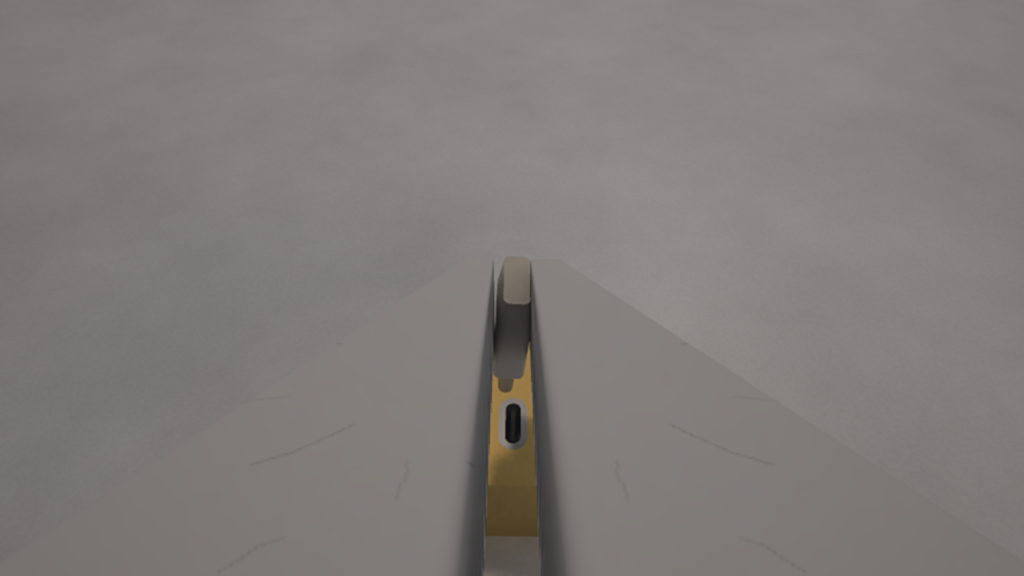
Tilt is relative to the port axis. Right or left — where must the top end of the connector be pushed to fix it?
It must be pushed to the left.
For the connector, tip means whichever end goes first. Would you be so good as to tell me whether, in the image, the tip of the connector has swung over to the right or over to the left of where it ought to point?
It has swung 4° over to the left.
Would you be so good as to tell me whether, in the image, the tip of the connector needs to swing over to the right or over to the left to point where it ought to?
It needs to swing 4° over to the right.
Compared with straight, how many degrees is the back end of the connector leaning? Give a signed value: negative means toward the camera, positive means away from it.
-4°
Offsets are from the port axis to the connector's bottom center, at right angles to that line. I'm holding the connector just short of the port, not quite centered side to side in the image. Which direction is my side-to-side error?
Leftward.
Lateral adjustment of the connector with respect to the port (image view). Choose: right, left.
Right
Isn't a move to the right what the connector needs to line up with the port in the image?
Yes
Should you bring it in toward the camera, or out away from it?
In toward the camera
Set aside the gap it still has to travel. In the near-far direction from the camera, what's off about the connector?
It's too far from the camera.
